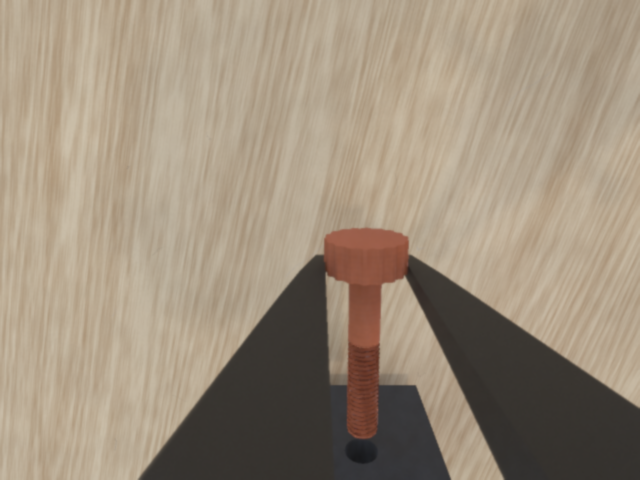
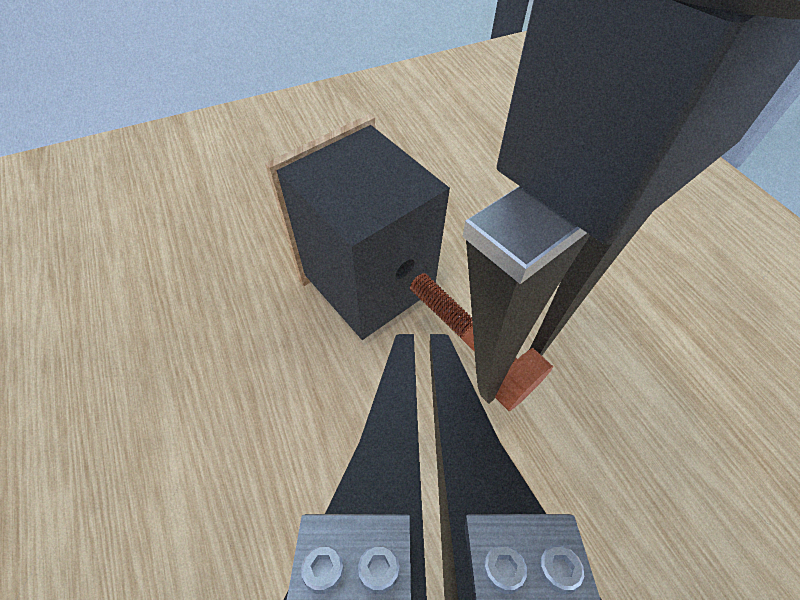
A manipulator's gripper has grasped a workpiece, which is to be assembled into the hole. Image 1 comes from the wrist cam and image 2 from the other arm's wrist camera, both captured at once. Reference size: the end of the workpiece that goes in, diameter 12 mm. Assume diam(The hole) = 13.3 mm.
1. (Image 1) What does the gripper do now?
It's lined up and straight, so slide it straight in.
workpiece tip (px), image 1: x=362, y=428
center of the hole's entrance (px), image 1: x=361, y=450
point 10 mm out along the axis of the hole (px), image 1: x=362, y=429
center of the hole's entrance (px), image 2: x=405, y=269
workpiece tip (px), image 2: x=418, y=281
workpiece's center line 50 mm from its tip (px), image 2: x=487, y=347
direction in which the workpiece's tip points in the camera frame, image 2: [-0.65, -0.65, 0.41]
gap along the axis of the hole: 10.4 mm
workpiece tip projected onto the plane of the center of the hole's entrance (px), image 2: x=405, y=269
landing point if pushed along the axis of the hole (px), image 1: x=361, y=450
